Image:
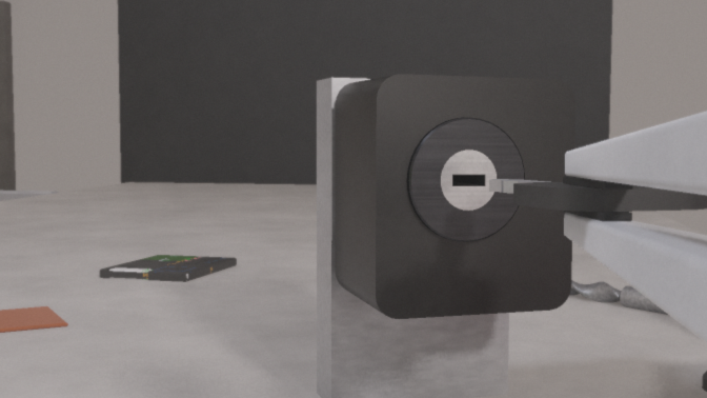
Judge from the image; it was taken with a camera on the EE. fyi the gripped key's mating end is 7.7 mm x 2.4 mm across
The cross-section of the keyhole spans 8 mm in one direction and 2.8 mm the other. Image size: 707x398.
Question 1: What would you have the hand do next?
It's lined up and straight, so push it straight in.

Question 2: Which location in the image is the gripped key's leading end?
x=497, y=184

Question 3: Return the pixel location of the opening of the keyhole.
x=468, y=180

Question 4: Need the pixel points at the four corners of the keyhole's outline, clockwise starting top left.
x=452, y=174, x=485, y=174, x=485, y=186, x=452, y=186

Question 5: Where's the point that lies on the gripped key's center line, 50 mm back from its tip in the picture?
x=623, y=196

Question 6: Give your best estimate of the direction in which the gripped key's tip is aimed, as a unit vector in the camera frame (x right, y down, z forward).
[-0.36, -0.07, 0.93]

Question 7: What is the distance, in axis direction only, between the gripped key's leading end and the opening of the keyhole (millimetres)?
16 mm

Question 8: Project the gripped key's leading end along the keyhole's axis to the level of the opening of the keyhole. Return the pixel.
x=468, y=180
